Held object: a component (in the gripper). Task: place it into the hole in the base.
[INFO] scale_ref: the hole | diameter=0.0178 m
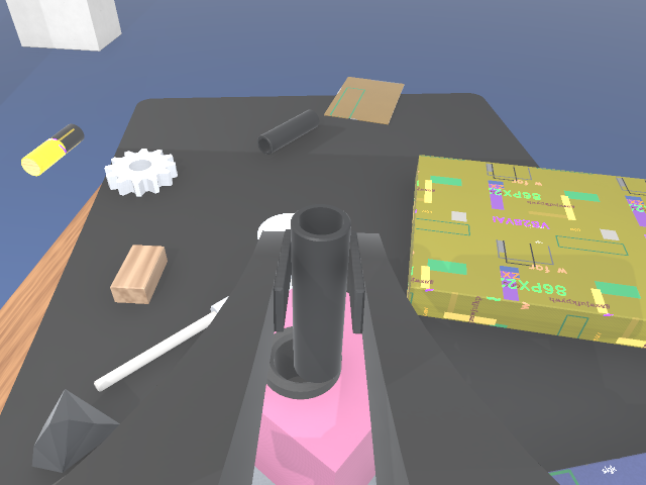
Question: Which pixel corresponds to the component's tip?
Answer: [317, 362]
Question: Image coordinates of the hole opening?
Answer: [301, 356]
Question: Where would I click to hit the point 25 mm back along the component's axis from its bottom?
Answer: [318, 307]
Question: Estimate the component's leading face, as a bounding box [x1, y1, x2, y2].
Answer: [293, 344, 341, 382]
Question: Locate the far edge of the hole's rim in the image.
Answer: [301, 334]
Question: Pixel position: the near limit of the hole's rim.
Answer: [300, 379]
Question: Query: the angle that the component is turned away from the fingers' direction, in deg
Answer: 73
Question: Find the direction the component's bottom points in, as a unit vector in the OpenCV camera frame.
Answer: [-0.02, 0.77, 0.64]
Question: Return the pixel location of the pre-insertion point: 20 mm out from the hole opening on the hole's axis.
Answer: [300, 314]
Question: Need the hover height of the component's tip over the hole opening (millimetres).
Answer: 3
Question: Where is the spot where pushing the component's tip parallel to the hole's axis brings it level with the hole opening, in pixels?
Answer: [317, 368]
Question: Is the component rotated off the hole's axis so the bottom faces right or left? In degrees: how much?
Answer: 0 degrees
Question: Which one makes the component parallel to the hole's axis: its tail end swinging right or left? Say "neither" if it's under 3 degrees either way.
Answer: neither
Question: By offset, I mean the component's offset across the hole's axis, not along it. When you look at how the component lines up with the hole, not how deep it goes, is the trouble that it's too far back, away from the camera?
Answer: No
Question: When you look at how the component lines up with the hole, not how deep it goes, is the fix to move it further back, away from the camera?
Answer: Yes
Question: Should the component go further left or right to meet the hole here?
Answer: left
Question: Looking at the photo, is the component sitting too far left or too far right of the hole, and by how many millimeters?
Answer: Too far right, 5 mm
